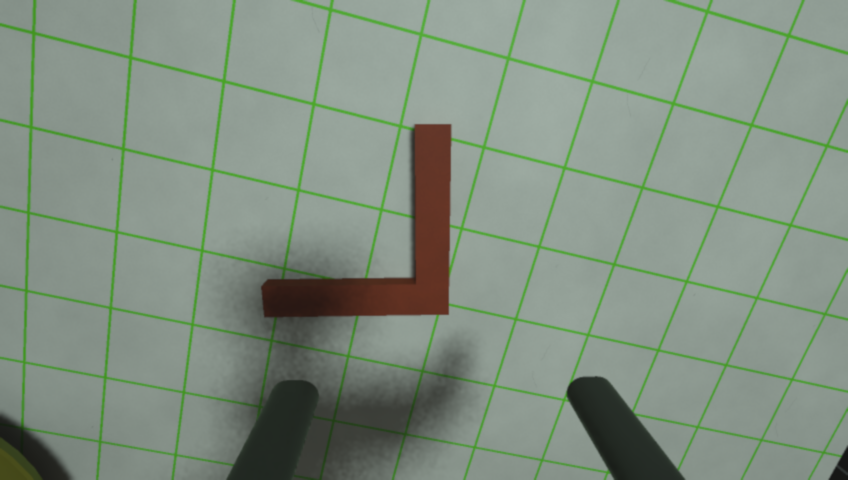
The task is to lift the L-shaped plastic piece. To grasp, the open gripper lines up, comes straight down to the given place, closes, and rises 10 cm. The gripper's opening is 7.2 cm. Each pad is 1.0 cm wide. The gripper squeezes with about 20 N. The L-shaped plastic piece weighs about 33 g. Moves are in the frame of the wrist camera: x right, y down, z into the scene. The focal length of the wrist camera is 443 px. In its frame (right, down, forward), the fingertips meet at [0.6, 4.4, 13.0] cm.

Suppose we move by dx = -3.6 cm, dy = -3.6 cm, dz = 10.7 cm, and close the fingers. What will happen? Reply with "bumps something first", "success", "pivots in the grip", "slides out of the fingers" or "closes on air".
bumps something first
